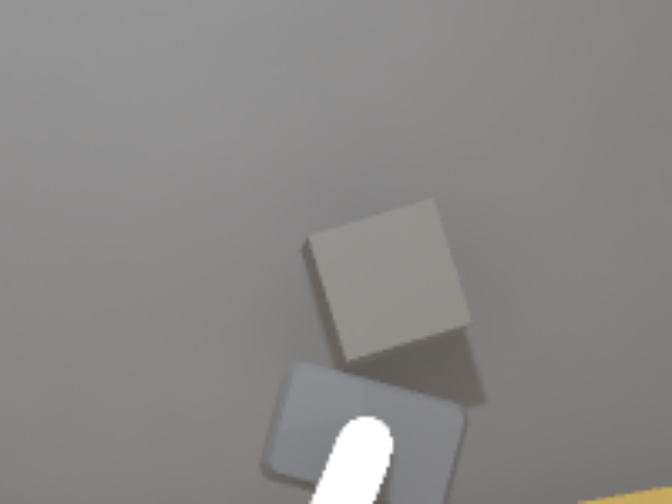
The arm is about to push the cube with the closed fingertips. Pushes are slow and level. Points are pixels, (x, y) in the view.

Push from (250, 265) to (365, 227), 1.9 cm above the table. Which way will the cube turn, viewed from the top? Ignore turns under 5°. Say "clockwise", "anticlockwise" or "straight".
clockwise
